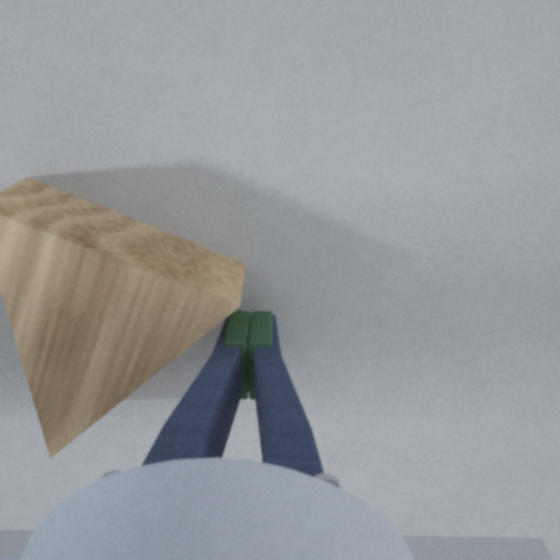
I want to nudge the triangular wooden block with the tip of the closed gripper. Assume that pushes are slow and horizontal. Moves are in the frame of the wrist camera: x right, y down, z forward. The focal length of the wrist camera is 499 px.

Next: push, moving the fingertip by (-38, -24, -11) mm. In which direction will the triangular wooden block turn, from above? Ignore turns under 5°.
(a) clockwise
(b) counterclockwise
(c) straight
b
